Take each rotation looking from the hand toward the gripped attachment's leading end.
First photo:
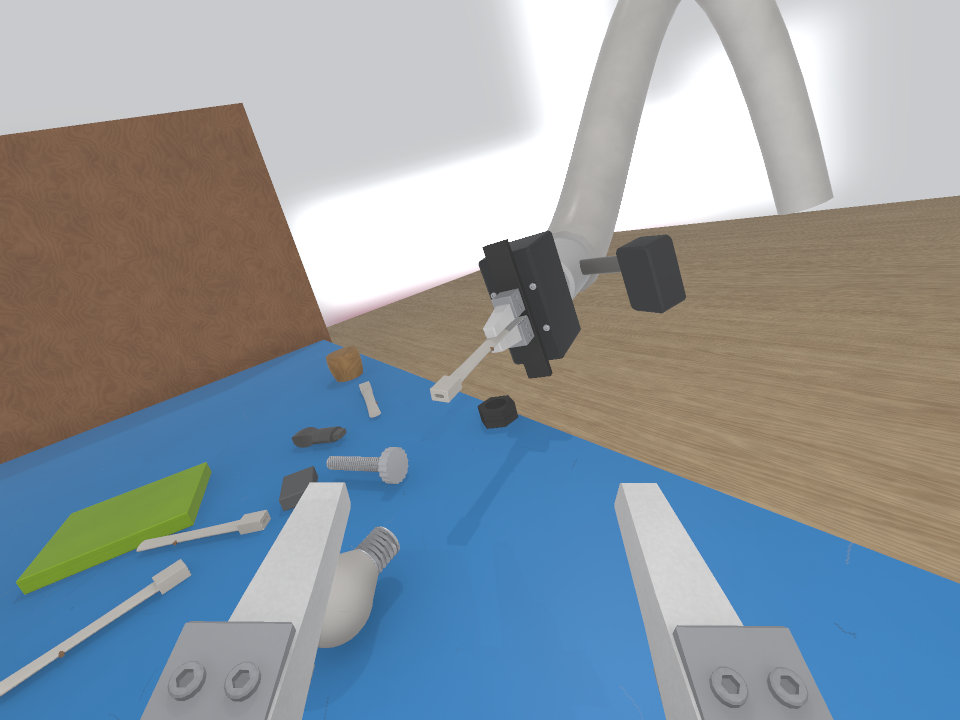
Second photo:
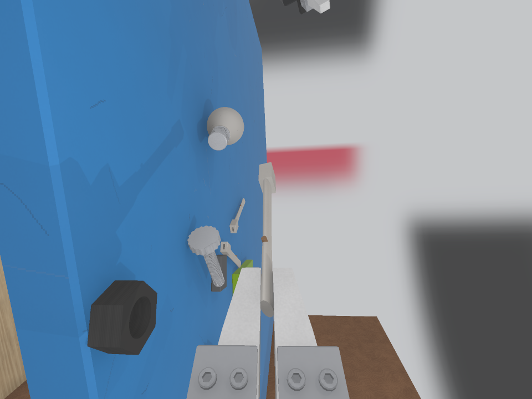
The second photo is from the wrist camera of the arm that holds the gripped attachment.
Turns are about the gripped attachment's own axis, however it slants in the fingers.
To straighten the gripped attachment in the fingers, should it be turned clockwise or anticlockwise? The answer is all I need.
Clockwise
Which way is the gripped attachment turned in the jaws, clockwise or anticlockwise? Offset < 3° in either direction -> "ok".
Anticlockwise
